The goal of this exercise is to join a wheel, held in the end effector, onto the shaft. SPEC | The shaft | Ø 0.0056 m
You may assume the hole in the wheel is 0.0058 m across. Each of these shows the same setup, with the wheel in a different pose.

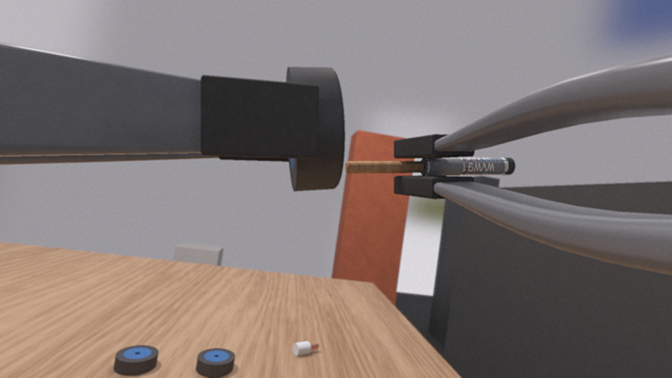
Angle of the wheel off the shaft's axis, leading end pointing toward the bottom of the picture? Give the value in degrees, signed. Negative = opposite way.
-2
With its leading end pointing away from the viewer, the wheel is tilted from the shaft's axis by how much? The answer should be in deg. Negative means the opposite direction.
-1
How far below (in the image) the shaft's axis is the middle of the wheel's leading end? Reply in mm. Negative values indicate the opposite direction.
-15.1
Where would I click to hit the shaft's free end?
(345, 167)
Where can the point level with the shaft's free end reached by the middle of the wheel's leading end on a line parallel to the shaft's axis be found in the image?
(360, 130)
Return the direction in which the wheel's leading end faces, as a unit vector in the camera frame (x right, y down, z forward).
[0.98, -0.06, 0.21]

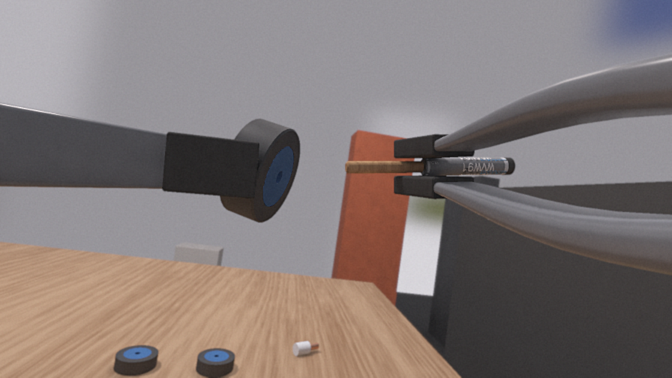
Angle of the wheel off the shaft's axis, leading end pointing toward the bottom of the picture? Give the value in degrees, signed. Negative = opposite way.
19
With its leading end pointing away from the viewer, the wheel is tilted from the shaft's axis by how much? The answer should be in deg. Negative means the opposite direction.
-26
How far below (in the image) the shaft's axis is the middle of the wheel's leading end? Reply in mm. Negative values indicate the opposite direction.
4.0
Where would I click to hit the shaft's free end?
(345, 167)
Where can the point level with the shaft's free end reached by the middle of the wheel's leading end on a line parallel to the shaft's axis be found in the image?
(342, 176)
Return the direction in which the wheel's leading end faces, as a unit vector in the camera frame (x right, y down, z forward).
[0.92, 0.33, -0.19]

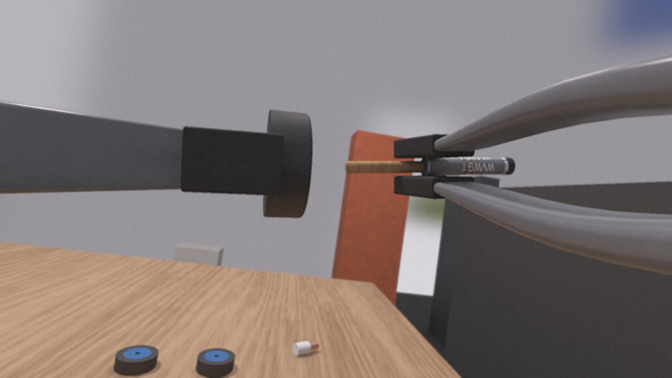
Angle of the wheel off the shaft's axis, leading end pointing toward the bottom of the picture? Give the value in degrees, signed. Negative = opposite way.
4
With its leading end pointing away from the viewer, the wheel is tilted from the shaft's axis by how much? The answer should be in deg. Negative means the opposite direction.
1
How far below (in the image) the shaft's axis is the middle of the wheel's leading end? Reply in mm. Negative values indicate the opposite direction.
-0.6
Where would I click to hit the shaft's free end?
(345, 167)
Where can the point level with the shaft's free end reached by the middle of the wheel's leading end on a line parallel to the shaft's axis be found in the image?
(347, 166)
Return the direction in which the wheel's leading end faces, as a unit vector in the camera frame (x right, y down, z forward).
[0.97, 0.05, 0.25]

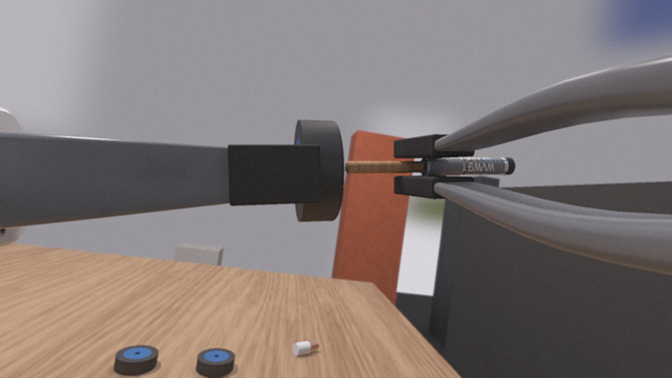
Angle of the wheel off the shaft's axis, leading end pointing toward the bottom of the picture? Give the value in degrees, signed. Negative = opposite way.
1
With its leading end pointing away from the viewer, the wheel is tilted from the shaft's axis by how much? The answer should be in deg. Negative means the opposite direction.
0
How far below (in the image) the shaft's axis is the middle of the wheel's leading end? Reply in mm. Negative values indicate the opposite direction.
1.6
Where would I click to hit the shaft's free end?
(345, 167)
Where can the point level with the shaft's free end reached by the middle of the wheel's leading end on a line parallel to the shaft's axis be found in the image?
(345, 171)
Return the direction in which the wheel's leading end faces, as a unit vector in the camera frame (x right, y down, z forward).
[0.97, -0.01, 0.23]

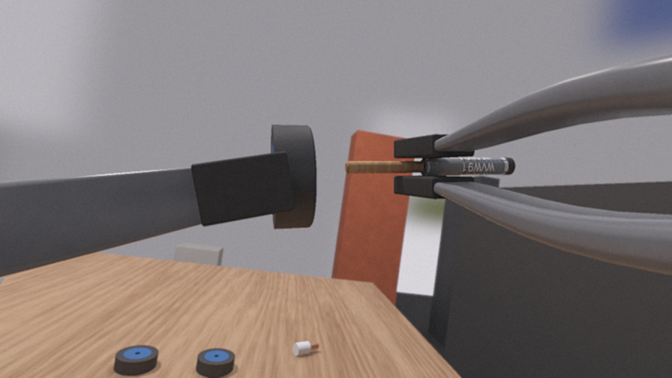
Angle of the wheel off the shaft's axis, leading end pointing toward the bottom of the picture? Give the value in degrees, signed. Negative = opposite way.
0
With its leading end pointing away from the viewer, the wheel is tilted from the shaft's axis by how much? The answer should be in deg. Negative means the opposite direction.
0
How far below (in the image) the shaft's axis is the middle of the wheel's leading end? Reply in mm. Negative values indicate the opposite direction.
3.9
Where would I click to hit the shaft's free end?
(345, 167)
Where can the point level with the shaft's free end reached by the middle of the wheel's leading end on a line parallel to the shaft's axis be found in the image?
(346, 176)
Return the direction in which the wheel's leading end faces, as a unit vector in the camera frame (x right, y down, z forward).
[0.97, -0.02, 0.23]

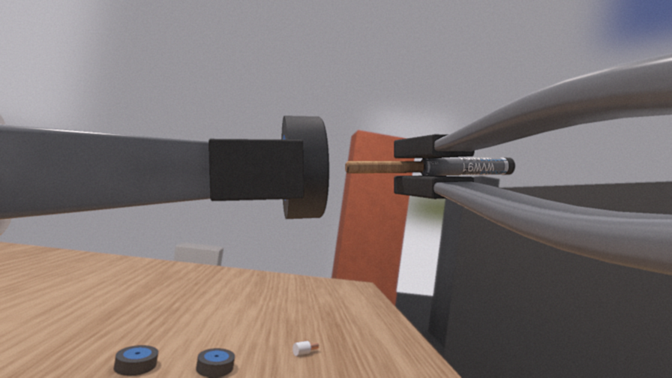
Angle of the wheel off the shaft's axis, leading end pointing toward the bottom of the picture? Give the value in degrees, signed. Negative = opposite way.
0
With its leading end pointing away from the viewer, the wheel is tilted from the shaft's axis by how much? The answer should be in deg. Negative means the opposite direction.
0
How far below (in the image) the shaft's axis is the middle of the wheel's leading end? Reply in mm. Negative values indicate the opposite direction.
0.0
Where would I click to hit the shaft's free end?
(345, 167)
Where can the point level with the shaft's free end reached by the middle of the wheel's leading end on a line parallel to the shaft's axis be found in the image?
(345, 167)
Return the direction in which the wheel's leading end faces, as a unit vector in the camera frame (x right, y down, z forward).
[0.97, -0.02, 0.23]

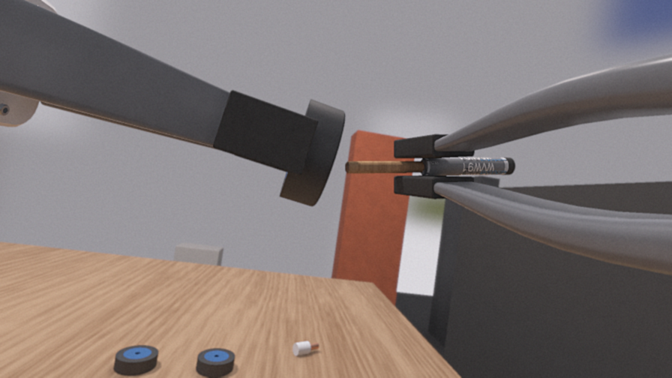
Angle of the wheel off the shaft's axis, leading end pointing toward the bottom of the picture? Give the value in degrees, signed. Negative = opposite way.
19
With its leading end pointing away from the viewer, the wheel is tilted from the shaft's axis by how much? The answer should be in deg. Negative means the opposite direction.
-4
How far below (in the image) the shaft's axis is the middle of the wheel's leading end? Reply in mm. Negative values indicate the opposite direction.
-3.5
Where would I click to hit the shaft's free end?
(345, 167)
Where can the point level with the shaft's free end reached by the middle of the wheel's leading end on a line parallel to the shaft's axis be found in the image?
(345, 159)
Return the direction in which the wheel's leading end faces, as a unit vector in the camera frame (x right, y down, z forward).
[0.94, 0.30, 0.18]

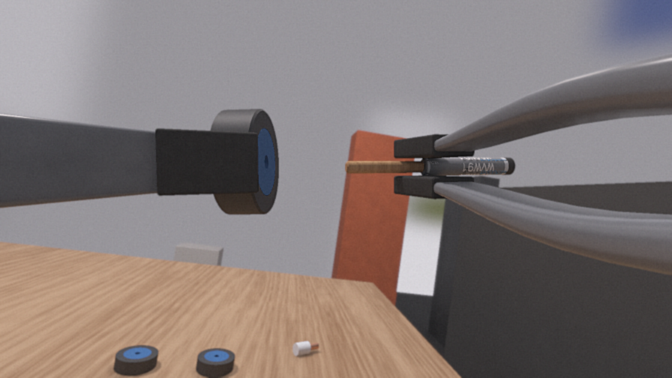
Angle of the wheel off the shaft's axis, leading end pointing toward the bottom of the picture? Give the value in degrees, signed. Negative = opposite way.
-1
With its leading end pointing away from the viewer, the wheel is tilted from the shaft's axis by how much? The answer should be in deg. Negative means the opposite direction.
-18
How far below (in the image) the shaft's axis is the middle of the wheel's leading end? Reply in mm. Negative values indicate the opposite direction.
-2.5
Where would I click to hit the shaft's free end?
(345, 167)
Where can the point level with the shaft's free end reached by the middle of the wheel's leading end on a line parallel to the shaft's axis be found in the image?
(346, 161)
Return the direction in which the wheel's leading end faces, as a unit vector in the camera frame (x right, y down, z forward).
[1.00, -0.01, -0.08]
